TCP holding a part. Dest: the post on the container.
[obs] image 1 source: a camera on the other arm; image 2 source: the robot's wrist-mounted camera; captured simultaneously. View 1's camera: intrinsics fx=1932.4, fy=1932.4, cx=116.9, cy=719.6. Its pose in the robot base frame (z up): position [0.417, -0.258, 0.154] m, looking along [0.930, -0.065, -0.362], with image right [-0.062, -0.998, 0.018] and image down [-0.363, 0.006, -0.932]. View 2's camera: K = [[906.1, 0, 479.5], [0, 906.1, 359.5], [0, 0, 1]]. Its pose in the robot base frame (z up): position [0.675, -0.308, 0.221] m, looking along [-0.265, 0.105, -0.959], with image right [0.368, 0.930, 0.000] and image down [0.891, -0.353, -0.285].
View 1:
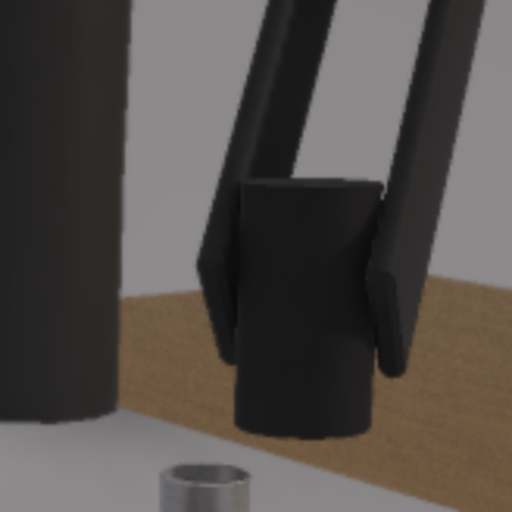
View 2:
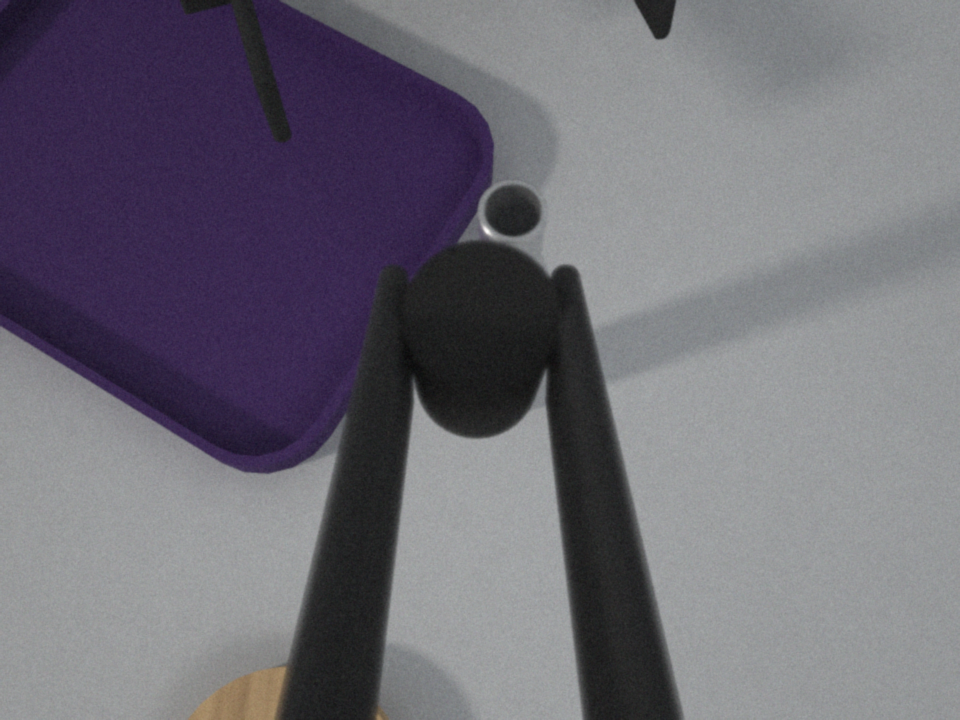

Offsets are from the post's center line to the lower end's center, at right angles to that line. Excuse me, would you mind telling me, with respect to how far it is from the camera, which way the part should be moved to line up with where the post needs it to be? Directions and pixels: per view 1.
Nearer the camera
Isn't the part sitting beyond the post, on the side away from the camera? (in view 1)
Yes
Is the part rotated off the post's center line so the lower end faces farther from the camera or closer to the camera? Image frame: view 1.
Closer
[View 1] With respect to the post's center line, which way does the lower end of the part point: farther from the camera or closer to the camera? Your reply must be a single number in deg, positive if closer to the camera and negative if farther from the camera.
2
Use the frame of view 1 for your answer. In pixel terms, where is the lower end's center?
[302, 427]
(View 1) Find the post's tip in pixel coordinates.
[205, 473]
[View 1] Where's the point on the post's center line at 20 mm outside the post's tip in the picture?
[211, 289]
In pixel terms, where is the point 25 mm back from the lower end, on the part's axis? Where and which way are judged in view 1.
[310, 213]
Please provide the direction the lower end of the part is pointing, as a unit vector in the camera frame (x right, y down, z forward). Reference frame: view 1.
[-0.01, 0.95, 0.33]
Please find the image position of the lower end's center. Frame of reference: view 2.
[476, 378]
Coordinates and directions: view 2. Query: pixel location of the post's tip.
[513, 210]
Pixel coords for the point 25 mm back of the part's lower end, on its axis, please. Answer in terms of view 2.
[481, 324]
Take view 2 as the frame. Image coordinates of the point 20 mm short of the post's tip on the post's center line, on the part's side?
[518, 137]
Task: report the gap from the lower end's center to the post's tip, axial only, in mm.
0.4 mm
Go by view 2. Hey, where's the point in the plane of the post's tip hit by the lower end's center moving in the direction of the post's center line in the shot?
[476, 379]
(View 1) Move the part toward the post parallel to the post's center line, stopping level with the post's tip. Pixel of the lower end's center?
[302, 430]
